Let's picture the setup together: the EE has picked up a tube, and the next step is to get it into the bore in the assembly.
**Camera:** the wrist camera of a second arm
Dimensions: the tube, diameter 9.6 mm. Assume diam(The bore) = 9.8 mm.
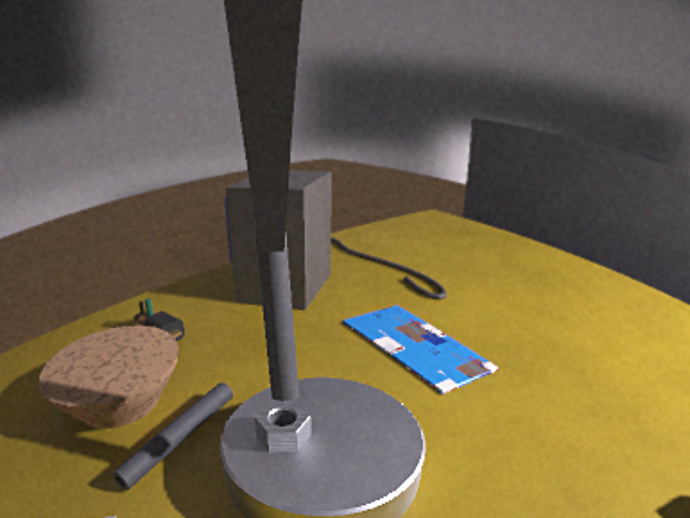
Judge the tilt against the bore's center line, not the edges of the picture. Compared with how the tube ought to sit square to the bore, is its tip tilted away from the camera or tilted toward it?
Toward it
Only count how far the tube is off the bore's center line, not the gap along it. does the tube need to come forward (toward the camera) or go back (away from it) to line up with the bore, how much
back, 4 mm
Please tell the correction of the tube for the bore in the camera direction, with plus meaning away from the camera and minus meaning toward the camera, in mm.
+4 mm
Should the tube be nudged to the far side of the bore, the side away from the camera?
Yes
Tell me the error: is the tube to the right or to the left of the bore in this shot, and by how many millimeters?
To the right, 1 millimeter
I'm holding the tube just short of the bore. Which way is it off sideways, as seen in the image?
Right.
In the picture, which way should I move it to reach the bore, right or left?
left
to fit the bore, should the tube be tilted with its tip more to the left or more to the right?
left
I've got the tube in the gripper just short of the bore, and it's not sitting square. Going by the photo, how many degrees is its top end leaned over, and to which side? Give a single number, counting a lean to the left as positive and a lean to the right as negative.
2.3°
